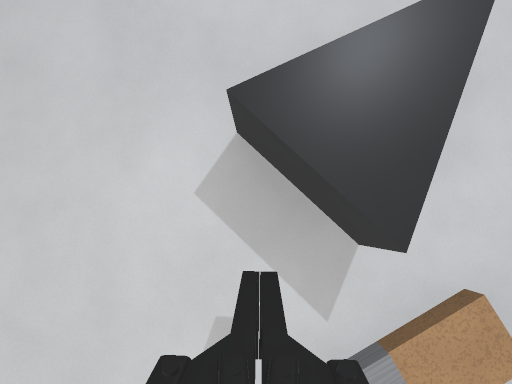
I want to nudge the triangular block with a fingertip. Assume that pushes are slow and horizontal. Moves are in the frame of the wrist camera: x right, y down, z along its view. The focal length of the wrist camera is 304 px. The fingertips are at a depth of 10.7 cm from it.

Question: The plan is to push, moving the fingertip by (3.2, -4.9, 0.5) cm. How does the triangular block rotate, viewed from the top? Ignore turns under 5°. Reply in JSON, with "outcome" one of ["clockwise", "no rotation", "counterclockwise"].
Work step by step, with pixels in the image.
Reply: The push goes from (259, 287) to (344, 148).
In the image, it goes mostly up.
The center of mass is at (358, 120). Projected to the push's height, it's at (363, 114).
The push's line passes through the center of mass.
Pushing up, through the center of mass, slides it with almost no turn.
Answer: {"outcome": "no rotation"}

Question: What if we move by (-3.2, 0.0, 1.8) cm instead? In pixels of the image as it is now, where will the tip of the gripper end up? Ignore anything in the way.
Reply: (181, 273)
